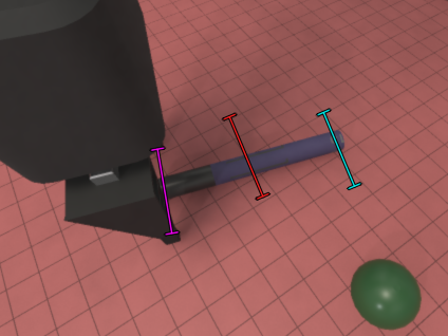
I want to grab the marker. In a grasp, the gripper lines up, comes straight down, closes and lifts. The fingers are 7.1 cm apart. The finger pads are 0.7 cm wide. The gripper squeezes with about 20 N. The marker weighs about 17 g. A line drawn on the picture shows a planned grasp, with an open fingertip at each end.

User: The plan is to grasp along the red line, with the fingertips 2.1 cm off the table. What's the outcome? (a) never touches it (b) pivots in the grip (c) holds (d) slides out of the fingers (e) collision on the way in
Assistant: a
